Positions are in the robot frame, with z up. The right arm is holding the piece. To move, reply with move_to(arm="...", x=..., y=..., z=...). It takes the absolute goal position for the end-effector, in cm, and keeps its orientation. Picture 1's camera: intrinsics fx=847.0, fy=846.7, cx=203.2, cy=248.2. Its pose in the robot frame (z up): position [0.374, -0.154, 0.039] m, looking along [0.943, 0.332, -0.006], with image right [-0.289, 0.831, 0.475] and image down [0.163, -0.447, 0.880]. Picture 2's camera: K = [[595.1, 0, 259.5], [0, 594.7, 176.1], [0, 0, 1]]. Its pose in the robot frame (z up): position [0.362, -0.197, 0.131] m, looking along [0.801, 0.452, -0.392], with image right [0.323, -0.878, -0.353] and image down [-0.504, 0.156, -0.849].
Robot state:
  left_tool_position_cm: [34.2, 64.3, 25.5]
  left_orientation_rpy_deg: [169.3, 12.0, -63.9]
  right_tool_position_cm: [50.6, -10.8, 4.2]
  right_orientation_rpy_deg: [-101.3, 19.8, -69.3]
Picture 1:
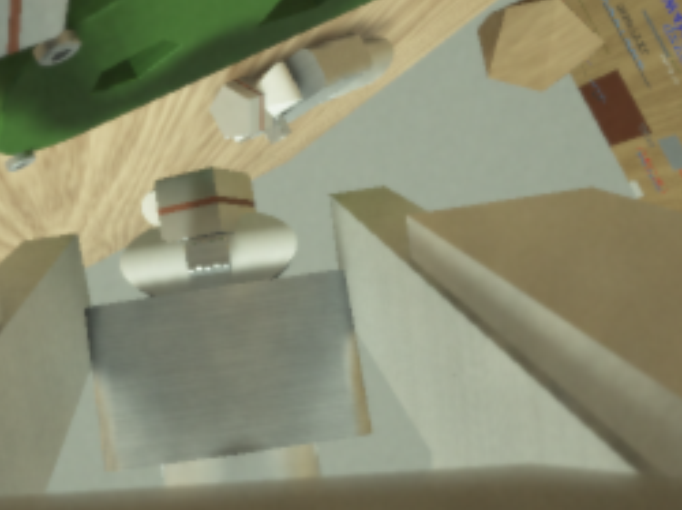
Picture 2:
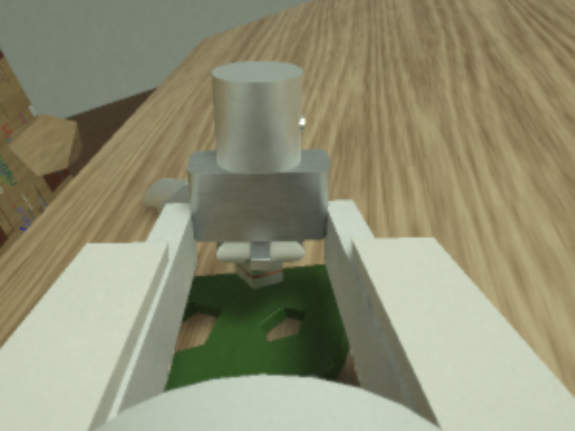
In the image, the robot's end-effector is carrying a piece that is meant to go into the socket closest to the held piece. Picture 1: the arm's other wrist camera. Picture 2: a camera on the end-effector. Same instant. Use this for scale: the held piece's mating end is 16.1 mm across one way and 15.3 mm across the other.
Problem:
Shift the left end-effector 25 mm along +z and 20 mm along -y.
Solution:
move_to(arm="left", x=34.2, y=62.3, z=28.0)
